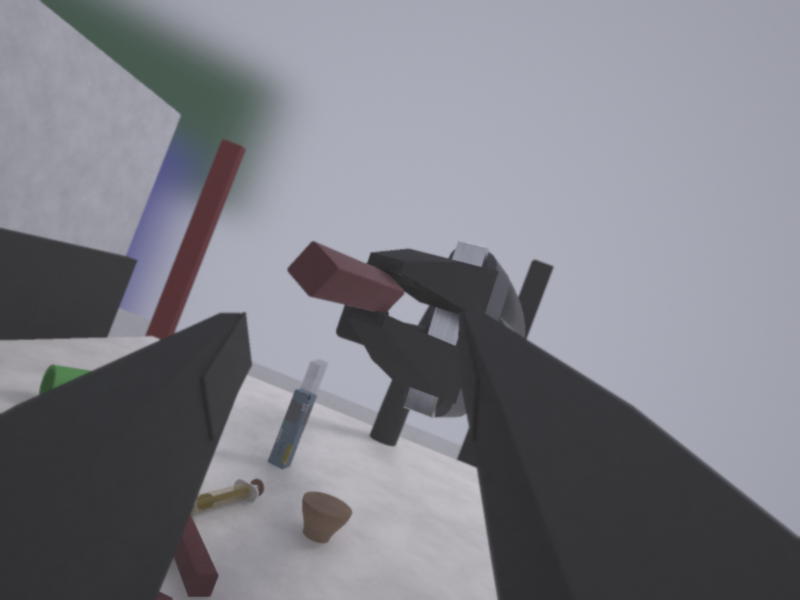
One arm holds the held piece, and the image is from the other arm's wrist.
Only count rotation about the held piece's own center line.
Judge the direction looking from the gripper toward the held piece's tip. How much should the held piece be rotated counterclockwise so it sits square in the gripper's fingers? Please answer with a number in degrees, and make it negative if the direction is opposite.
-29
